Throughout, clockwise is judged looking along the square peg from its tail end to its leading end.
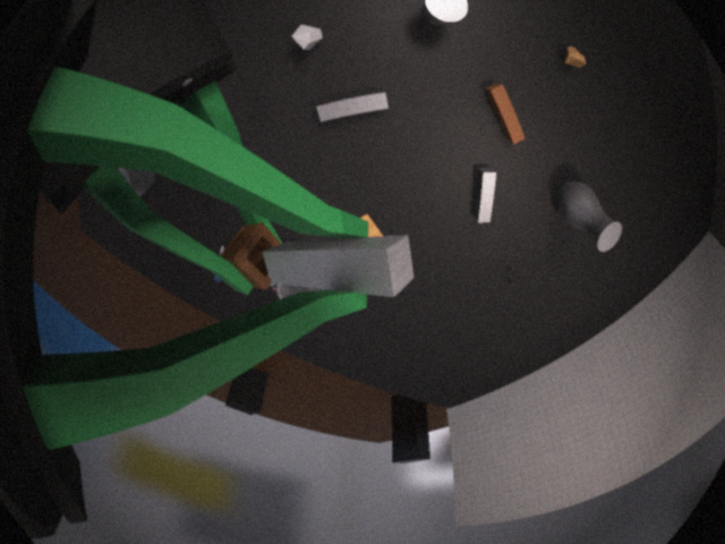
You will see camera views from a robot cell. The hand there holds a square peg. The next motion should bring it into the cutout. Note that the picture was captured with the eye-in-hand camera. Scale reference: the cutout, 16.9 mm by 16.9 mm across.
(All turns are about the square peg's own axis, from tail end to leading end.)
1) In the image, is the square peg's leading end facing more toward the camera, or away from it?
away

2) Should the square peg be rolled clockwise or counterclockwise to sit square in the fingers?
clockwise
